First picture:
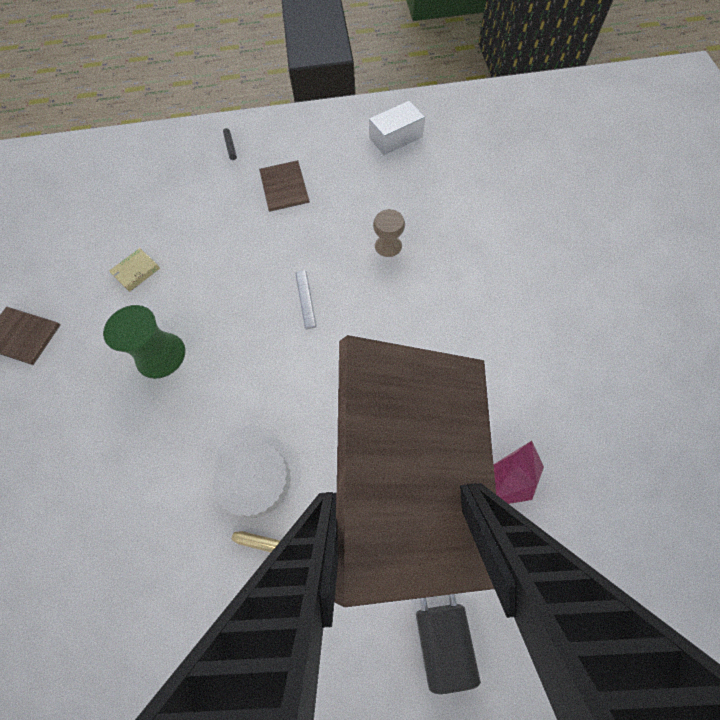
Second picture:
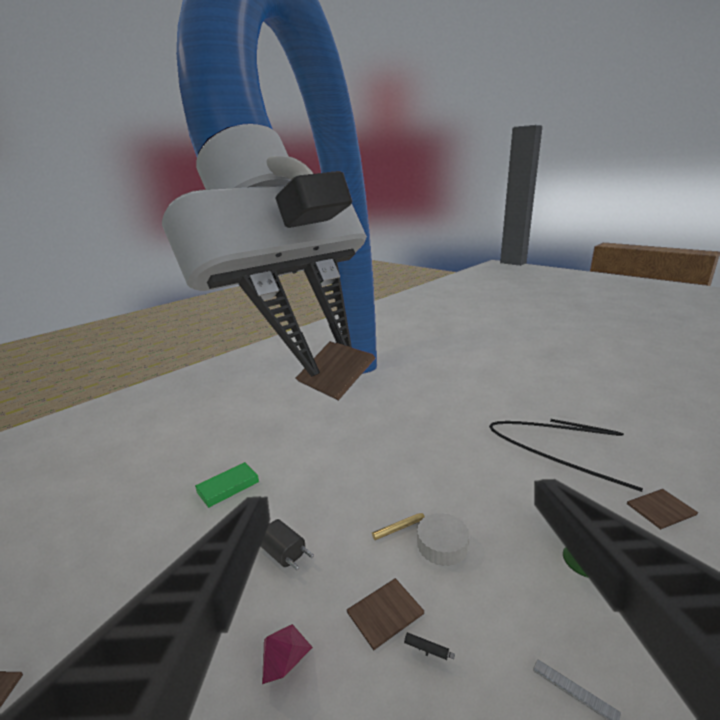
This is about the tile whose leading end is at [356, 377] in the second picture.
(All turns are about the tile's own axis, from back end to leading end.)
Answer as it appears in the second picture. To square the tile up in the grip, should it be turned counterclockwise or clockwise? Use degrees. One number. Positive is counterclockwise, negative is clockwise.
-30
